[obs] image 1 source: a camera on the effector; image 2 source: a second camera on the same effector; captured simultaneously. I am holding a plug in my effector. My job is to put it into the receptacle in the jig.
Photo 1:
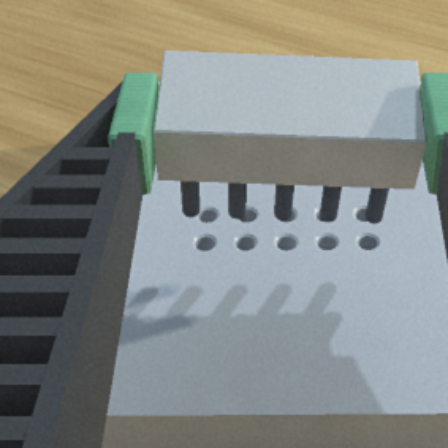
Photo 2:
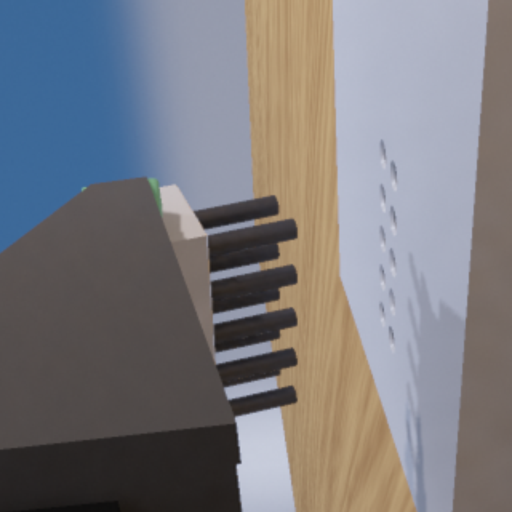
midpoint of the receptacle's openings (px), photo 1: [286, 227]
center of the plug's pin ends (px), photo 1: [283, 194]
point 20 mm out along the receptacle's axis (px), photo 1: [286, 149]
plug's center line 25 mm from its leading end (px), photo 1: [290, 102]
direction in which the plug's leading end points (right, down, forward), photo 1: [-0.05, 0.65, 0.76]
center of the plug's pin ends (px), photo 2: [285, 303]
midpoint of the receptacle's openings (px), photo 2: [387, 250]
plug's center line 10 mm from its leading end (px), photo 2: [226, 316]
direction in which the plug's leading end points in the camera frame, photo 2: [0.97, -0.21, 0.13]
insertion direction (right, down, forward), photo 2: [0.99, -0.12, -0.09]
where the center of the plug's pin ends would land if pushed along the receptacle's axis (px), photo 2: [402, 289]
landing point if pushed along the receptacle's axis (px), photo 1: [283, 268]
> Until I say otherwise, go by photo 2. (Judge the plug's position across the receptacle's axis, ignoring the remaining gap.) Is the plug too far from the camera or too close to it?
Too close to the camera, by 9.1 mm.
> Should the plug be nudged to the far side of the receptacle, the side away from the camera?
Yes
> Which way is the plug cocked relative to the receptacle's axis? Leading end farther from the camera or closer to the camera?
farther
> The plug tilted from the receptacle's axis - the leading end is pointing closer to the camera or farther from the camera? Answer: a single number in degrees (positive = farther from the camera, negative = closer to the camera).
13
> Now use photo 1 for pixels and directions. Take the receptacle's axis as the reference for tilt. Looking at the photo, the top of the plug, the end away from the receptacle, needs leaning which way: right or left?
left
